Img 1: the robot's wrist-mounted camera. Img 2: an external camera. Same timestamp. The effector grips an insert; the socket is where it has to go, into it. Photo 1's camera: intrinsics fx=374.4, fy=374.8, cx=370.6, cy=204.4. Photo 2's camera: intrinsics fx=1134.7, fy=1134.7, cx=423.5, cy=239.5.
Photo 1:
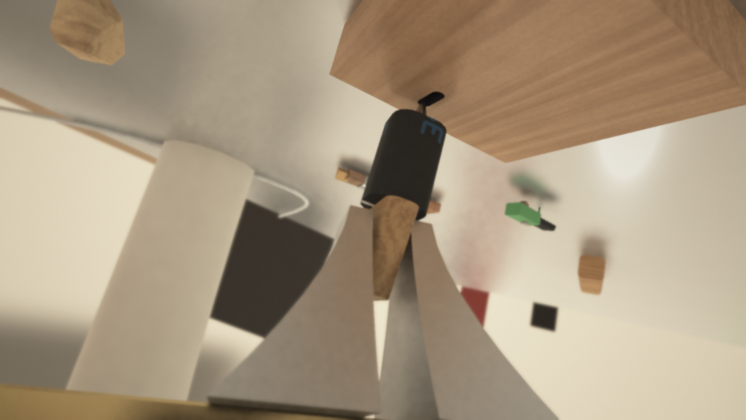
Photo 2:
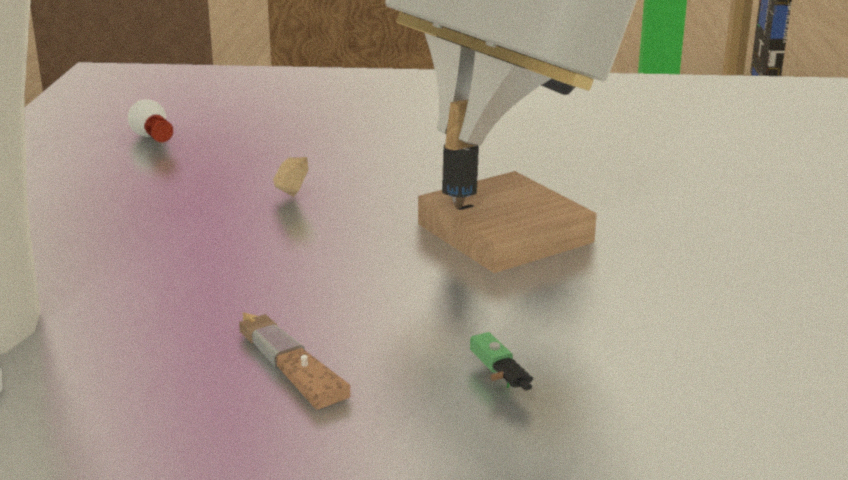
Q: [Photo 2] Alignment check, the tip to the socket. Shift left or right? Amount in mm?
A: Right, 3.3 mm

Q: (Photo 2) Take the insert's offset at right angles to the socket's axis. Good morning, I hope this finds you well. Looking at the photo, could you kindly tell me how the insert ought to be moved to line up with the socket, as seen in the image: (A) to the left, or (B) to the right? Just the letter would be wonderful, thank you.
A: B

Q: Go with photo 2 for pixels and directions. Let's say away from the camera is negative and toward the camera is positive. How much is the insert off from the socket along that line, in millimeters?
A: +2.1 mm

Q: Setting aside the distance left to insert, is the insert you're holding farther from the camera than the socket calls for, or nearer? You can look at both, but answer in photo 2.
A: Nearer

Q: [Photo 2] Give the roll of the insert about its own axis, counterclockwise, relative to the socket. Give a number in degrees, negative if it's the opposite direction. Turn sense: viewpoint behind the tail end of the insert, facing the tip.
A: 11

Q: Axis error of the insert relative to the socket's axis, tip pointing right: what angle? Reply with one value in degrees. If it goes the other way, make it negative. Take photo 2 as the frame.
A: -1

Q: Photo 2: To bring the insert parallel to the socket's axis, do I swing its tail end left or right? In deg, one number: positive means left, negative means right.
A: 1

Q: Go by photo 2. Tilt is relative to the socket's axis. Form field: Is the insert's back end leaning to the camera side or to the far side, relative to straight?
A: The back end leans 7° to the far side.

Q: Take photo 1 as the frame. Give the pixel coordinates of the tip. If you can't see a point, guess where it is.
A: [421, 105]

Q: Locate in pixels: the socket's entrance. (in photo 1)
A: [430, 99]

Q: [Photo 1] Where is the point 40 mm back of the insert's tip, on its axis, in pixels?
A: [383, 241]

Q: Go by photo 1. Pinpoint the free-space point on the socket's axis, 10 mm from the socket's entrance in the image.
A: [422, 133]

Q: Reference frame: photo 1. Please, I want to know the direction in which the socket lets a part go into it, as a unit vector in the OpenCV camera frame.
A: [0.24, -0.95, 0.22]

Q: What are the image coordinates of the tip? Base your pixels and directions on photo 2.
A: [458, 208]

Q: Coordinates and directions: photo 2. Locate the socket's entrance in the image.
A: [465, 207]

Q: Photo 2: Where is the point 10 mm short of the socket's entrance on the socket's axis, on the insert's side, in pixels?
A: [465, 188]

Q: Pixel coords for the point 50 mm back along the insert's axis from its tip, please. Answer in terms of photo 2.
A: [462, 108]

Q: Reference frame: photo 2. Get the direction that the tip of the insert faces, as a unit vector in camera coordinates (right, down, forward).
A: [-0.03, 0.95, 0.31]

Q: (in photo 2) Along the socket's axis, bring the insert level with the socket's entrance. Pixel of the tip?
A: [458, 208]

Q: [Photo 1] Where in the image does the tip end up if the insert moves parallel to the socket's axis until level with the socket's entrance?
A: [421, 103]

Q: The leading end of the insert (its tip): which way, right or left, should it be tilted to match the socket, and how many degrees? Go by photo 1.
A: Left, 2°

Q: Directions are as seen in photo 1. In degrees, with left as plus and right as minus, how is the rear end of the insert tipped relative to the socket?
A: +2°
